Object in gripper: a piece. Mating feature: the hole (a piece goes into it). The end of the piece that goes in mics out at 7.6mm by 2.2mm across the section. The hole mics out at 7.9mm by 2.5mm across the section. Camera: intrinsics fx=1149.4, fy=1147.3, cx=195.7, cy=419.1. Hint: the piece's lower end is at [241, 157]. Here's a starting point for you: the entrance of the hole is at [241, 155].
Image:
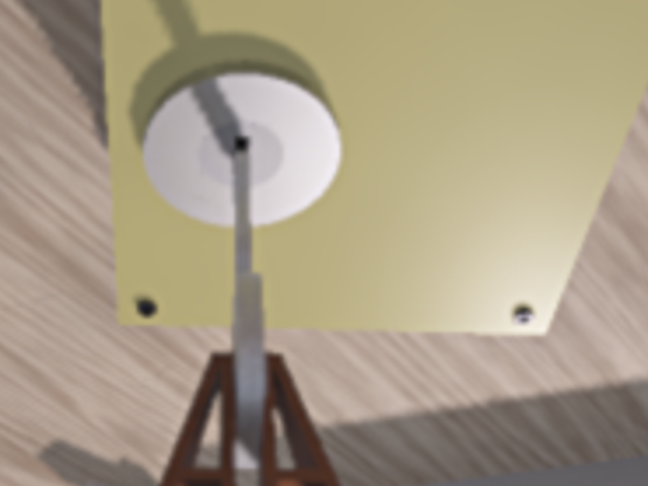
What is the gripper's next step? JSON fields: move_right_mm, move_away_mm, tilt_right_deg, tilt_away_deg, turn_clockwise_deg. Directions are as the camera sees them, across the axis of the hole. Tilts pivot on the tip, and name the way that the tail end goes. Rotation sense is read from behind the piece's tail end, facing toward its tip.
{"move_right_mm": 0.0, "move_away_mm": -0.1, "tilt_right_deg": 0, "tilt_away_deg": 0, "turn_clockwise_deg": 0}
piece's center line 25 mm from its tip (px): [243, 273]
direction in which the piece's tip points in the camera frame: [0.01, -0.81, 0.59]
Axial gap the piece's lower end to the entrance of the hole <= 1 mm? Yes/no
yes
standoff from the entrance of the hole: 0.2 mm
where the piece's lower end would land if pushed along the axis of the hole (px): [241, 156]
